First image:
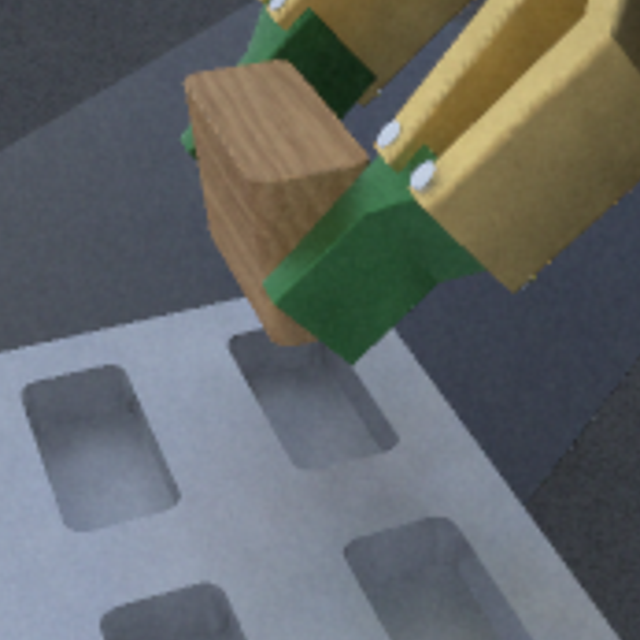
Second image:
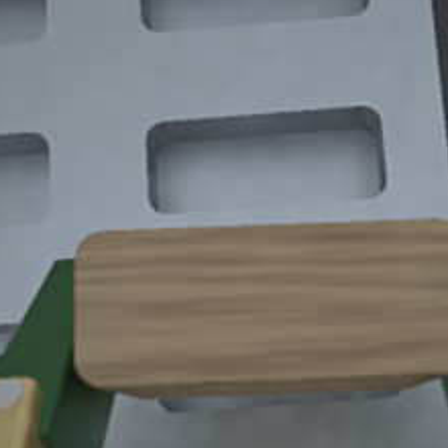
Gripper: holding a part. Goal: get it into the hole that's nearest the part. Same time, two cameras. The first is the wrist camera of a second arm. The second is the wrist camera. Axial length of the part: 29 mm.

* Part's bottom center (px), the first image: [292, 274]
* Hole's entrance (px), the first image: [308, 389]
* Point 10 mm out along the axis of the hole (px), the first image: [303, 345]
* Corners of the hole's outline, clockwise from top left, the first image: [221, 337], [317, 315], [405, 446], [298, 475]
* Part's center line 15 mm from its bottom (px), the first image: [281, 196]
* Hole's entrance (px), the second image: [278, 354]
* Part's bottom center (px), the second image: [273, 334]
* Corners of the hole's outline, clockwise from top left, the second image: [152, 313], [398, 294], [408, 396], [157, 414]
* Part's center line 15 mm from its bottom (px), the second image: [273, 319]
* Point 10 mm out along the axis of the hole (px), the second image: [277, 348]
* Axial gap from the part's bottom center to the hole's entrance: 25 mm
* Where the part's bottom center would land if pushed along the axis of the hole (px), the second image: [278, 352]
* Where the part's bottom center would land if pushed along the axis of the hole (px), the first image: [307, 389]
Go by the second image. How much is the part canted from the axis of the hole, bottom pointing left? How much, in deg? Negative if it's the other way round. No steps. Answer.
2.1
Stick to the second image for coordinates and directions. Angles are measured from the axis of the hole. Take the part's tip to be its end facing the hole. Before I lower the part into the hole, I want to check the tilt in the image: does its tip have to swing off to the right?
Yes
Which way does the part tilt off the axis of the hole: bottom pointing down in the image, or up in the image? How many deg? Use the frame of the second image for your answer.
0.1° down
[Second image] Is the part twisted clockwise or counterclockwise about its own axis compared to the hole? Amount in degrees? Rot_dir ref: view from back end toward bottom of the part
1.6° clockwise
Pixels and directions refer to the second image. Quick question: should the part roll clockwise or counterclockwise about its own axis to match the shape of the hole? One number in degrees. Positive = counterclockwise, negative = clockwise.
1.6
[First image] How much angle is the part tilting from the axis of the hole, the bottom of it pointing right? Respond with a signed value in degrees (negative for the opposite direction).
0.4
